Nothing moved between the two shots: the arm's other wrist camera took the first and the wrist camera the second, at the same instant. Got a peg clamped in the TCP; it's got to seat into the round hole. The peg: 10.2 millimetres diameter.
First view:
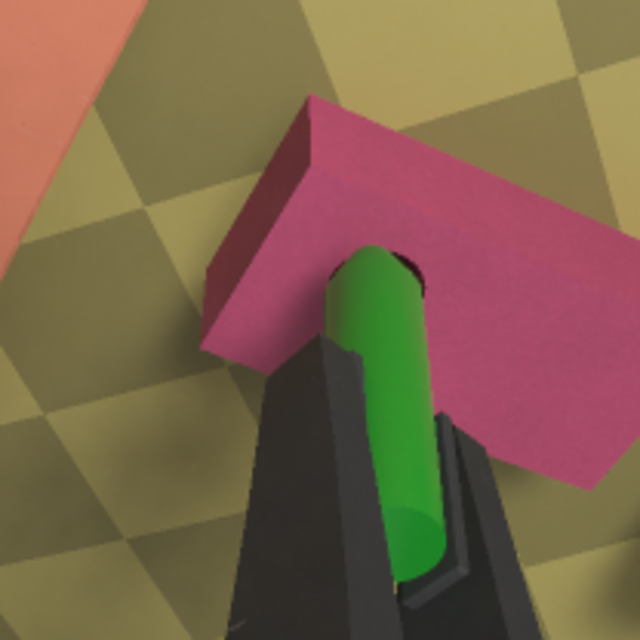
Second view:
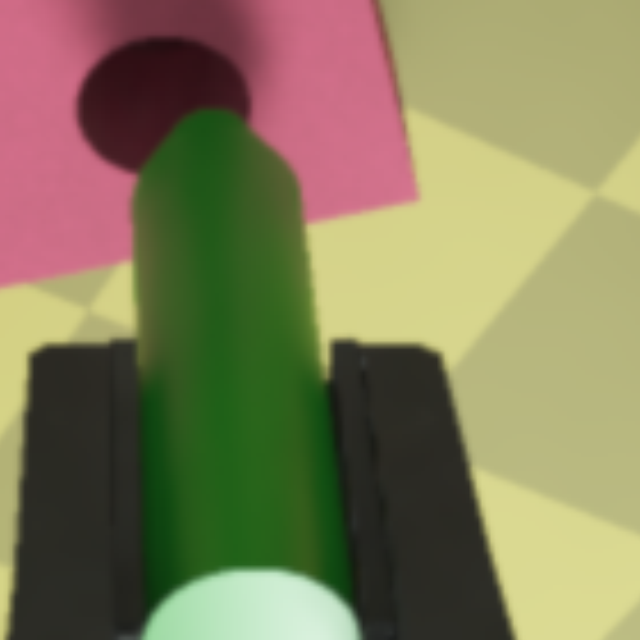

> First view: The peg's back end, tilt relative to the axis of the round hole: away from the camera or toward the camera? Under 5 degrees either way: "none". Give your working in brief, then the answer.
Tip at [371, 263]
30 mm back along its center line: [382, 462]
If it were straight, that would be at [384, 461]
The difference has a component of 0.7 px away from the camera
At about 7.75 px/mm, that's 0.7 / 7.75 = 0.1 mm
Its back end leans asin(0.1 / 30) = 0° that way
=> none

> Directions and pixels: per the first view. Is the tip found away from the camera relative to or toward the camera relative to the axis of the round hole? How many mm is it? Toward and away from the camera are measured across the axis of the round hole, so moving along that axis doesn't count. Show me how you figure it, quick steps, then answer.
The first view: tip at [371, 263], round hole at [376, 289]
The second view: tip at [211, 141], round hole at [163, 108]
Let g be the gap along the axis, d the offset away from the first view's camera, and s the offset to the right in the first view
s ≈ -0.3 mm
In the first view it looks -2.9 mm out along the axis: 0.62 g + 0.79 d = -2.9
In the second view it looks 2.1 mm out along the axis: 0.59 g - 0.58 d + 0.56 s = 2.1
Solving: g = 0.1 mm, d = -3.8 mm
=> toward, 3.8 mm
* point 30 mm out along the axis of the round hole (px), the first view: [390, 488]
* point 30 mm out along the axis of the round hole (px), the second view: [178, 460]
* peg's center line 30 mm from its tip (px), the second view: [239, 492]
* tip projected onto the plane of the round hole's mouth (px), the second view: [211, 139]
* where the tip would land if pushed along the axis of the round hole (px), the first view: [371, 262]

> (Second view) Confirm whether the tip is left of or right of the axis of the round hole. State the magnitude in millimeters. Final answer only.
right, 2.9 mm

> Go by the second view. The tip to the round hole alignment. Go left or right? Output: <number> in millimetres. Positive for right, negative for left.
-2.9
